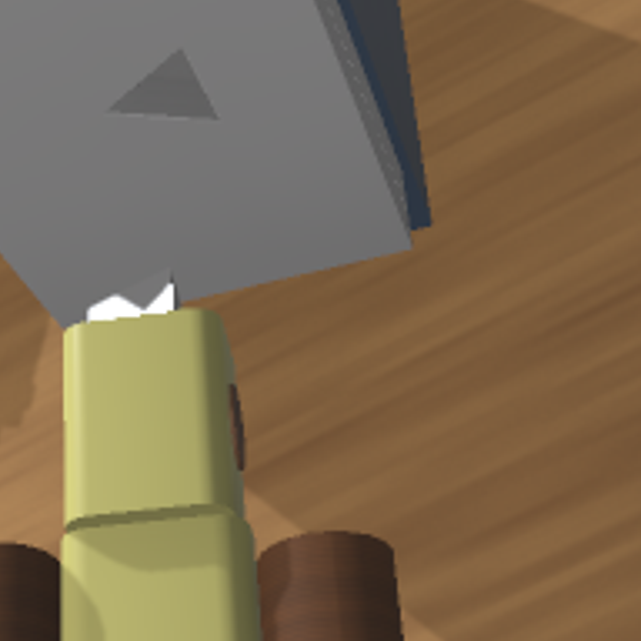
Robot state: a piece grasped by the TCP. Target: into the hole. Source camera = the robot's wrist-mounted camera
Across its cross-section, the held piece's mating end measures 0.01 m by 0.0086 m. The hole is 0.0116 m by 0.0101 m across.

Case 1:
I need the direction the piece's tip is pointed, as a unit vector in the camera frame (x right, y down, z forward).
[-0.01, -0.88, 0.48]
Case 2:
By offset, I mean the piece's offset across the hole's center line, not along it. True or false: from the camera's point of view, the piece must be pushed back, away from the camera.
False
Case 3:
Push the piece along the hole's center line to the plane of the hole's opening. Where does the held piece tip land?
[140, 104]
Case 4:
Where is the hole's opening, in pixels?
[168, 95]
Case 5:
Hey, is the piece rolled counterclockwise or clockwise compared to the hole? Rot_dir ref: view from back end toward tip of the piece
clockwise
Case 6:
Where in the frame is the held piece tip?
[148, 298]
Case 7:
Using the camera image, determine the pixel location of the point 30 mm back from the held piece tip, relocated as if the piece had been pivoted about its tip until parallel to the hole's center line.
[160, 605]
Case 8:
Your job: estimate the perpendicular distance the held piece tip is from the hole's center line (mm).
3 mm
